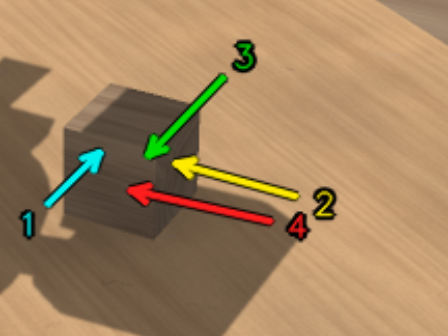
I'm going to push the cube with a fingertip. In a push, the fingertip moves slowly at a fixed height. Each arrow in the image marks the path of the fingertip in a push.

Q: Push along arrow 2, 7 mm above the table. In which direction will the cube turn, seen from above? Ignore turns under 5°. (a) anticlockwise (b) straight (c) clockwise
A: a
